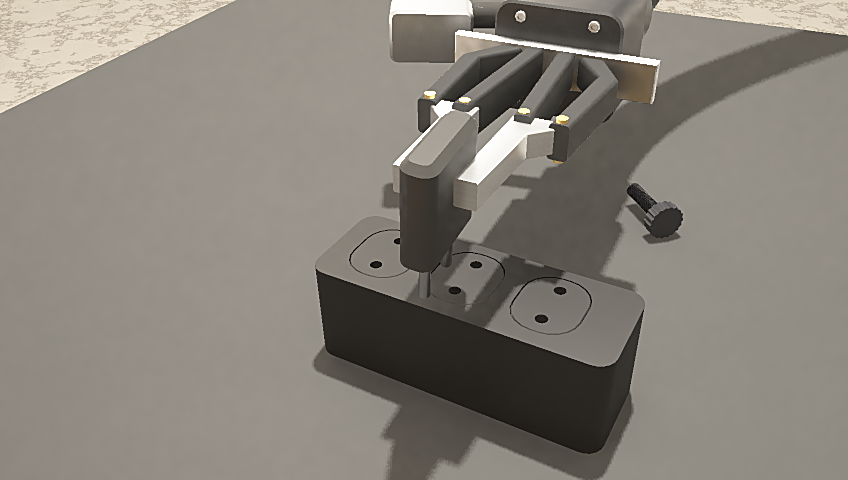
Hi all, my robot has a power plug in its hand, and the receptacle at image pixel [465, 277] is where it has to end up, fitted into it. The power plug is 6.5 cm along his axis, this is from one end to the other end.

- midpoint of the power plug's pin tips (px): (435, 279)
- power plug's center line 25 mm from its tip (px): (437, 229)
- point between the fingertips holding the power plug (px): (434, 187)
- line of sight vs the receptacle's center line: 52°
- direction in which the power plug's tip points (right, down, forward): [-0.02, 0.75, 0.66]

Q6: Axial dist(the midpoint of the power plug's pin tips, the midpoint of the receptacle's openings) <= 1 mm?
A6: no
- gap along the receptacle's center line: 10 mm
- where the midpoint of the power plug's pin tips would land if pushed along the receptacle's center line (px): (435, 299)

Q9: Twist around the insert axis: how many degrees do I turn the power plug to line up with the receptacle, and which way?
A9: 3°, clockwise

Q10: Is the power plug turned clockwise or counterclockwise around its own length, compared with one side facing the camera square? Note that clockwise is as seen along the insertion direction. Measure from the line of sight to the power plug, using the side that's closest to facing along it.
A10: clockwise

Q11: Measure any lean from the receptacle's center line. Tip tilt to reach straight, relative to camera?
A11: 6° toward the camera.

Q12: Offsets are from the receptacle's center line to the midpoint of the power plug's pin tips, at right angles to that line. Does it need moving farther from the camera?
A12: Yes.

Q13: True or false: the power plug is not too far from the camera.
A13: True
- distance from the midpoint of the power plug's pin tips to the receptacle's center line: 18 mm
